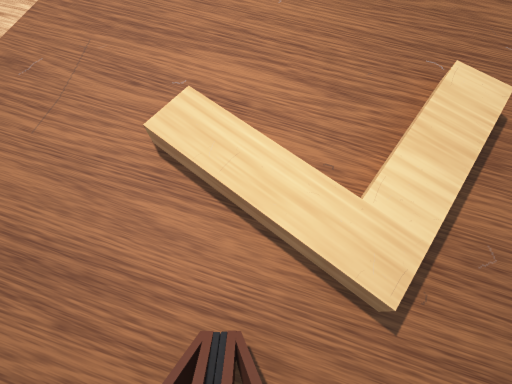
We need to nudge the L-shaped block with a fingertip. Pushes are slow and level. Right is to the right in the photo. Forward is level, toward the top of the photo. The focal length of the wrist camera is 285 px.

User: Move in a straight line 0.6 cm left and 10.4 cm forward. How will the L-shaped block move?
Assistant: It slides, and turns clockwise by about 25° (seen from above).

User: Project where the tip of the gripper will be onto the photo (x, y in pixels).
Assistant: (218, 96)

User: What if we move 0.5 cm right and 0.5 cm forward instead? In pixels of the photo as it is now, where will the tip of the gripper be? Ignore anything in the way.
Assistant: (236, 323)

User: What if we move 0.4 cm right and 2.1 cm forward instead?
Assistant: (235, 273)

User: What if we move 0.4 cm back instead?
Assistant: (221, 352)

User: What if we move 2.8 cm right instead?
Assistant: (304, 339)
